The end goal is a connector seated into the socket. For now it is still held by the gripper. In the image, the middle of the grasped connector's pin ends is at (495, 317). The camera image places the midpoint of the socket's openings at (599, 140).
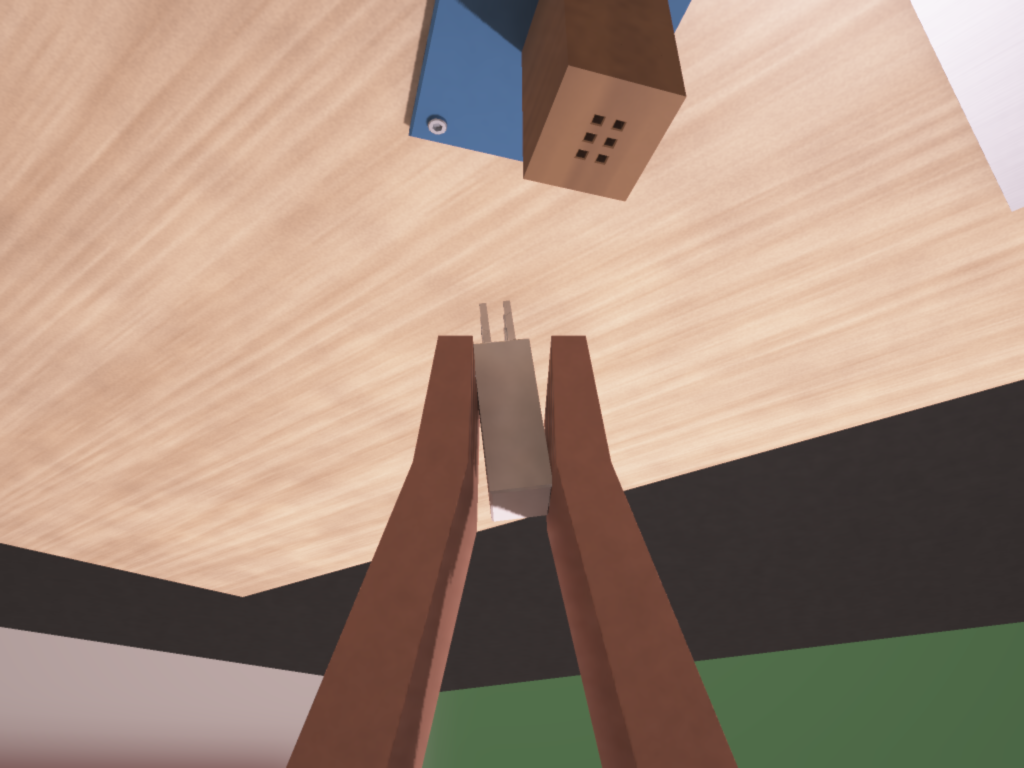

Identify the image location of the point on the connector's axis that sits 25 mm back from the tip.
(516, 470)
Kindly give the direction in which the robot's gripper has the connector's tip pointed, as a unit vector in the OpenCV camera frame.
[-0.13, -0.87, 0.48]
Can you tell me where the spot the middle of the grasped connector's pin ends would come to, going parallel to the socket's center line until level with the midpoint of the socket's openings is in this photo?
(497, 185)
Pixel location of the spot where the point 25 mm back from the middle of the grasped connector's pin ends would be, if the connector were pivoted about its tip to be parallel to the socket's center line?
(492, 469)
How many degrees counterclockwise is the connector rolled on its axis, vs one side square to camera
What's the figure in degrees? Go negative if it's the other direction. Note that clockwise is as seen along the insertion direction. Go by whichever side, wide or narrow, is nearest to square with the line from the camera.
-3.4
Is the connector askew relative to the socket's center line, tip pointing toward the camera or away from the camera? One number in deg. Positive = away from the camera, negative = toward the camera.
-2.5
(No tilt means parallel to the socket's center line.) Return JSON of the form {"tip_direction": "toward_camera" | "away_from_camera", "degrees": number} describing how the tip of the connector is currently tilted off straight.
{"tip_direction": "toward_camera", "degrees": 2.5}
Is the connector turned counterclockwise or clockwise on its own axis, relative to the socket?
counterclockwise
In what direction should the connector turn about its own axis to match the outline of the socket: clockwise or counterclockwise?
clockwise
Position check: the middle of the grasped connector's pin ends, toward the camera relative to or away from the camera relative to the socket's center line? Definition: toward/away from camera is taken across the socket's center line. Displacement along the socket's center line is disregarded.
away
